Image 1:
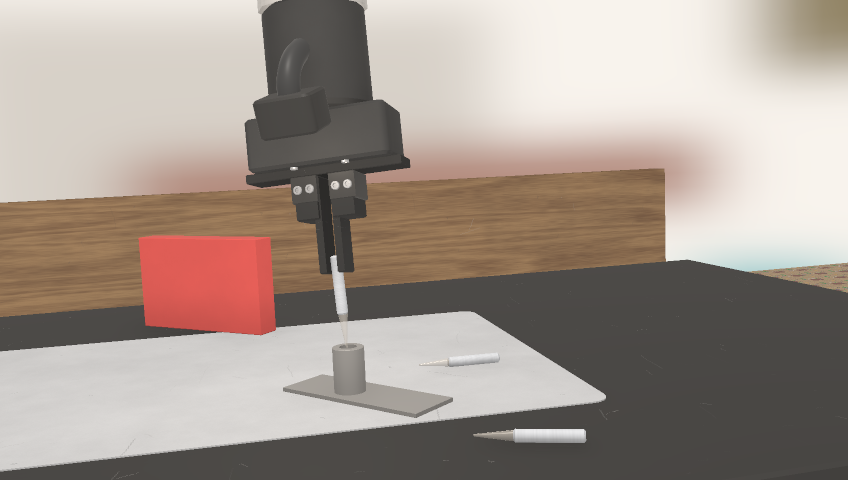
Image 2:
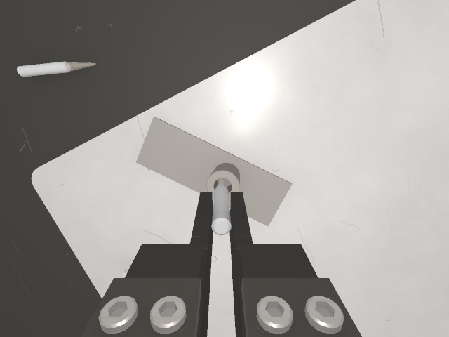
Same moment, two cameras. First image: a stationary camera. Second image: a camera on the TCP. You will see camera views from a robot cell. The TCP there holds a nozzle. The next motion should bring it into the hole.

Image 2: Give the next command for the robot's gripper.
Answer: Tilt the nozzle's back end 6.4 degrees to the left, pivoting on its tip. Shift the nozzle 2 mm to the right and 4 mm away from the viewer. Then push it straight in.

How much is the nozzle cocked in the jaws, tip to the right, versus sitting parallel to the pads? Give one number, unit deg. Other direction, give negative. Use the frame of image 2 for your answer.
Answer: 0.0

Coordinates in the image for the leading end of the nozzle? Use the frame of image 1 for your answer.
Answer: [346, 347]

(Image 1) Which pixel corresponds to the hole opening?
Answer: [347, 346]

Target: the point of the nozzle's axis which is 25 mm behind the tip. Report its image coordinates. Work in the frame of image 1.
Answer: [342, 308]

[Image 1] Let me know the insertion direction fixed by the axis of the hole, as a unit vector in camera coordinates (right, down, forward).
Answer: [0.04, 0.99, 0.11]

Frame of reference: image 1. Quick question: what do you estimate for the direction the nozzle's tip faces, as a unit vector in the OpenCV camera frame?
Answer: [0.12, 0.99, 0.02]

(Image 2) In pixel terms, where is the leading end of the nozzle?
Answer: [221, 179]

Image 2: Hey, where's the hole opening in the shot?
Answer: [222, 186]

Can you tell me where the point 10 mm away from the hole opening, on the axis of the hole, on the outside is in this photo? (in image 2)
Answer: [221, 191]

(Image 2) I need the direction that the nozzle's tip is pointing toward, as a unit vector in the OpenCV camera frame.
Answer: [0.00, -0.27, 0.96]

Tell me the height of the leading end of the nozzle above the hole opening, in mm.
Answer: 1 mm

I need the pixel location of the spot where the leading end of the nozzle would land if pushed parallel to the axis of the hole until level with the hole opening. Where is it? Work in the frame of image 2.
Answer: [221, 179]

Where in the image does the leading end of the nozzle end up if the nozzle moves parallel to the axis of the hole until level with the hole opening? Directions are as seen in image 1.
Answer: [346, 348]

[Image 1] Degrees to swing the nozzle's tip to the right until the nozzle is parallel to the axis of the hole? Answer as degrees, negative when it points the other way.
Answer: -4.0

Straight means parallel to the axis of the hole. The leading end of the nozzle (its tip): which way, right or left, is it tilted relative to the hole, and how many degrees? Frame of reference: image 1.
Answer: Right, 4.0°
